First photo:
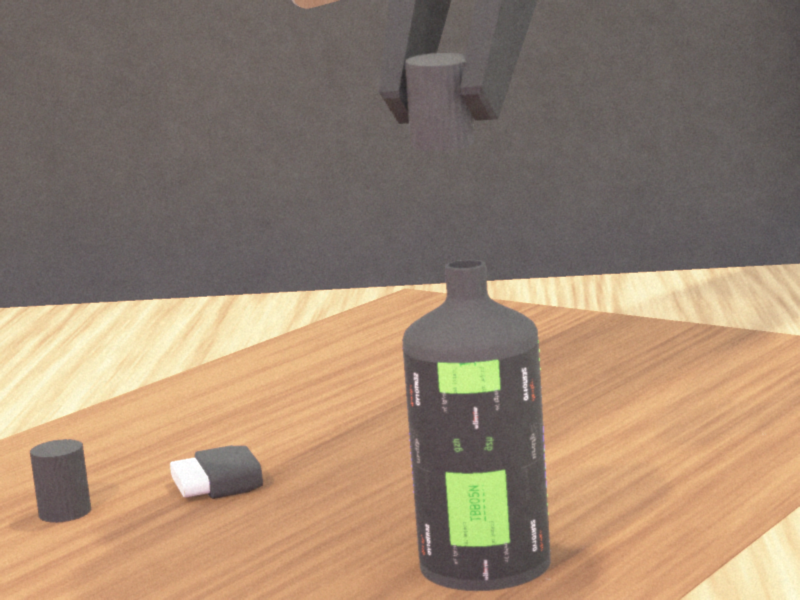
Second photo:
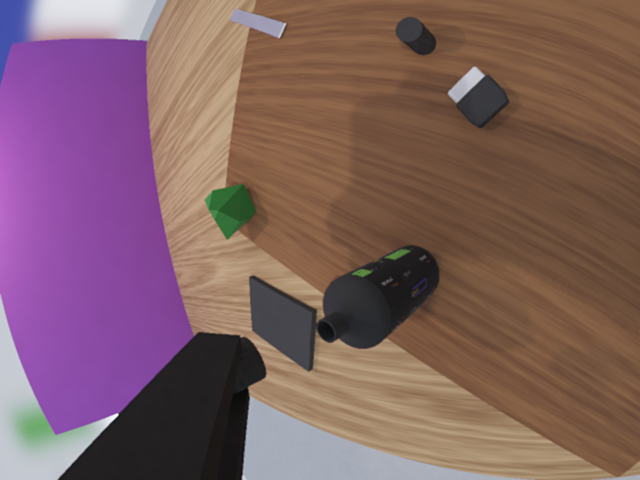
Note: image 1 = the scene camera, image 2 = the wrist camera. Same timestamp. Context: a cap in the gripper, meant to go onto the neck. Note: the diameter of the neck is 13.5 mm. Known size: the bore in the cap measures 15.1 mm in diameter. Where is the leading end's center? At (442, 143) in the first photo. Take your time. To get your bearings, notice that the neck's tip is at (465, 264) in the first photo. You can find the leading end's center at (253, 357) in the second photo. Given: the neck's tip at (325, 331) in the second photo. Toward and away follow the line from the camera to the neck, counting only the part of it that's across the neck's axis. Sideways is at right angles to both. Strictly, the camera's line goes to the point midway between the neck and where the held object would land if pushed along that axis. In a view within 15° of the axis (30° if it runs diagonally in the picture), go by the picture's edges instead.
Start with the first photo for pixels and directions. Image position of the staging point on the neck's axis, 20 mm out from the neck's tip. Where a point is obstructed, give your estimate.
(461, 203)
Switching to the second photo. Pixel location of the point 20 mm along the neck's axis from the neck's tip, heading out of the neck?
(297, 348)
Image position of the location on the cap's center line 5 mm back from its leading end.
(243, 362)
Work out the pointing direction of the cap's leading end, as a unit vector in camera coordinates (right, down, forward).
[0.74, -0.22, 0.63]
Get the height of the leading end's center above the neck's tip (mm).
40.5 mm
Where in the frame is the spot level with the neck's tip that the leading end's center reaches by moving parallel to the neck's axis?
(317, 322)
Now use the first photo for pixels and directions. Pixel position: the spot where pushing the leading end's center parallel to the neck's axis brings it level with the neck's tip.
(451, 267)
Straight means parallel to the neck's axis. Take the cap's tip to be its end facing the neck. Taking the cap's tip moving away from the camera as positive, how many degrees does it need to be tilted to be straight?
-6°
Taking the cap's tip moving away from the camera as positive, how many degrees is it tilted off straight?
6°
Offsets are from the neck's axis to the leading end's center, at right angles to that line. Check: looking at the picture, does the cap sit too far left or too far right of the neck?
Too far left
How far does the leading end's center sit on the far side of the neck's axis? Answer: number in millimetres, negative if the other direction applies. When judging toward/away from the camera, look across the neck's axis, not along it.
-4.0
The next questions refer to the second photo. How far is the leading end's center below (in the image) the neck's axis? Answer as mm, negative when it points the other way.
-5.8
